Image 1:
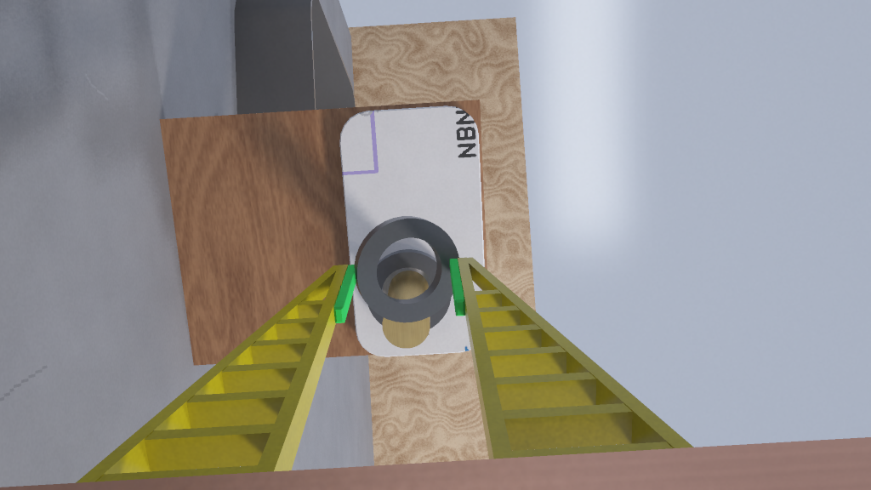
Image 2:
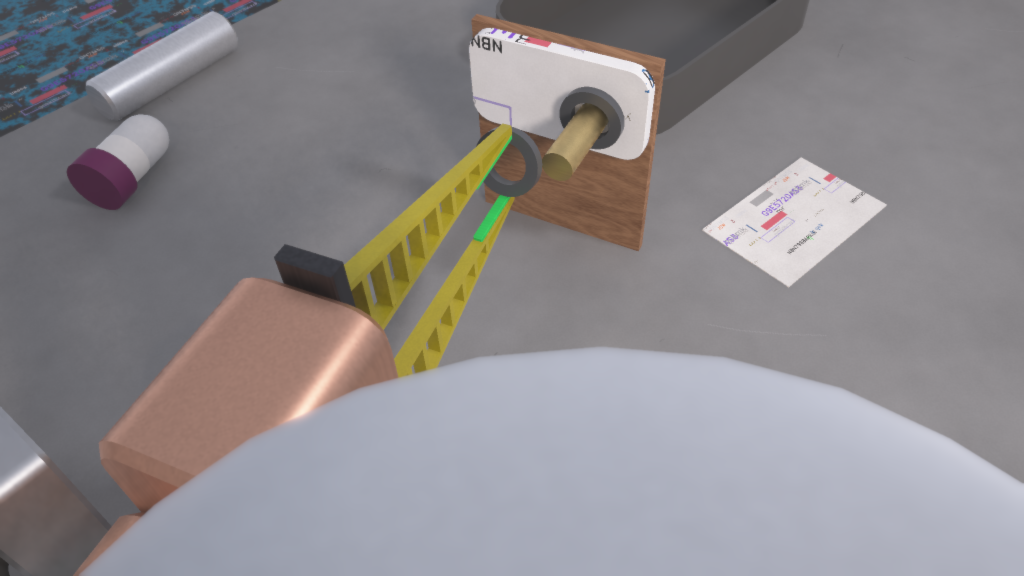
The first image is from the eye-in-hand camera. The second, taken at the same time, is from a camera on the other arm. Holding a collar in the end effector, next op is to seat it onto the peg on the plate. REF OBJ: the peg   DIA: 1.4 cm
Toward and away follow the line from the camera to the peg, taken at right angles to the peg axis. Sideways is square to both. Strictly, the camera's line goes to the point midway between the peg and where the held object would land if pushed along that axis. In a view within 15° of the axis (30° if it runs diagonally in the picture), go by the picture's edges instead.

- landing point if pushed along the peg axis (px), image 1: [405, 263]
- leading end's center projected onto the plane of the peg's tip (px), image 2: [516, 152]
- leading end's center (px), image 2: [510, 160]

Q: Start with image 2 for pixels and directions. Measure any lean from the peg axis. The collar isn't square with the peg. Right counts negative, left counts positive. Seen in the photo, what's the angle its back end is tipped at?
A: 8°

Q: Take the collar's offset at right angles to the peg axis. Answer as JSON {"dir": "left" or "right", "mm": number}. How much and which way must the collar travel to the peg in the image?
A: {"dir": "right", "mm": 17}

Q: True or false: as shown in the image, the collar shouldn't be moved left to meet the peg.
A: True

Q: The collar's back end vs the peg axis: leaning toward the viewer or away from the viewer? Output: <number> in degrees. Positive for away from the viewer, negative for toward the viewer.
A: -14
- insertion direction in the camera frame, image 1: [-0.01, -0.21, 0.98]
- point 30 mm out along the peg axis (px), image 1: [402, 364]
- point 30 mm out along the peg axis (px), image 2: [524, 212]
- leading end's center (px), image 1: [405, 267]
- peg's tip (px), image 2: [556, 167]
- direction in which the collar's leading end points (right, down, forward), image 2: [0.44, -0.46, 0.77]
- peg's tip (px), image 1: [406, 325]
